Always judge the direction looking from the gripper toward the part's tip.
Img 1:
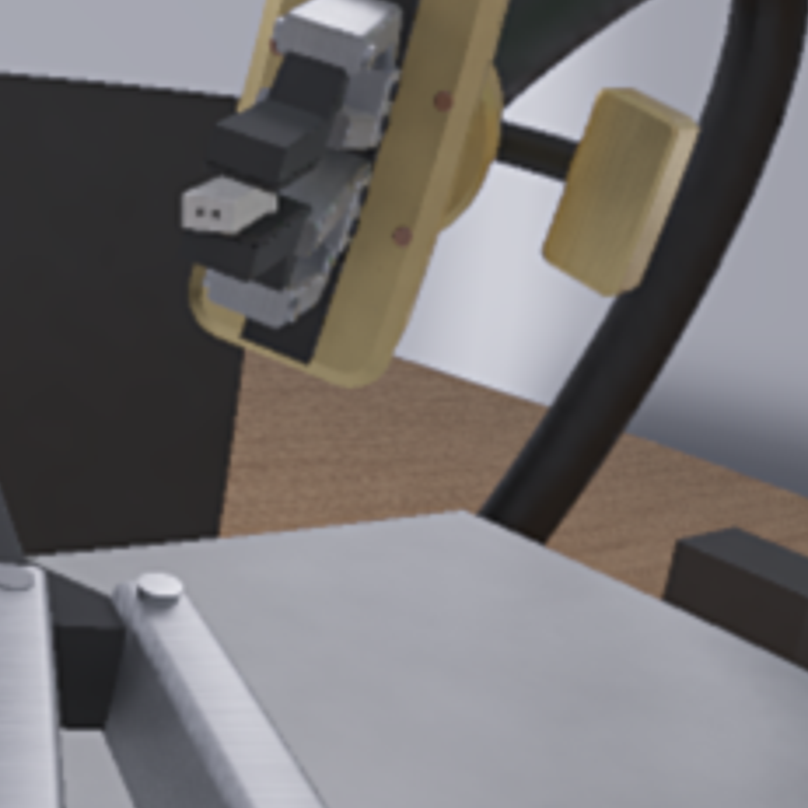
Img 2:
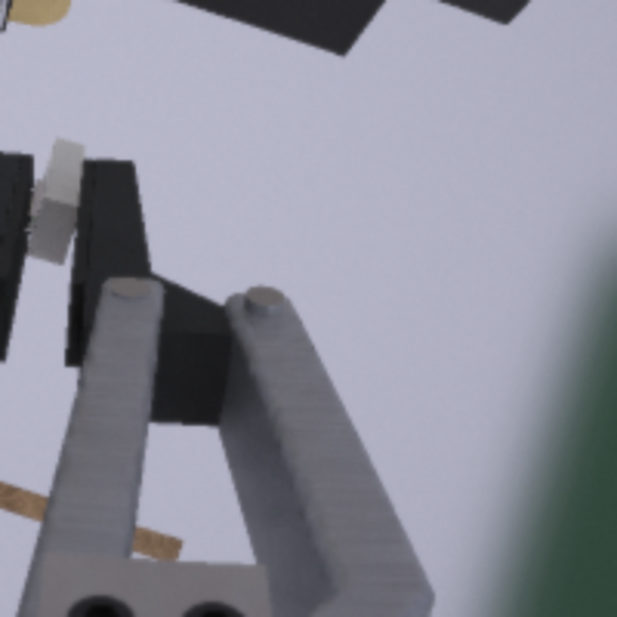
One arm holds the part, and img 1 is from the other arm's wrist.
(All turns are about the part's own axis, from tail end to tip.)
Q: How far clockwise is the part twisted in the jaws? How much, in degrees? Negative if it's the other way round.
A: 13

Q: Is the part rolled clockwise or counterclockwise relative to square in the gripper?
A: Clockwise
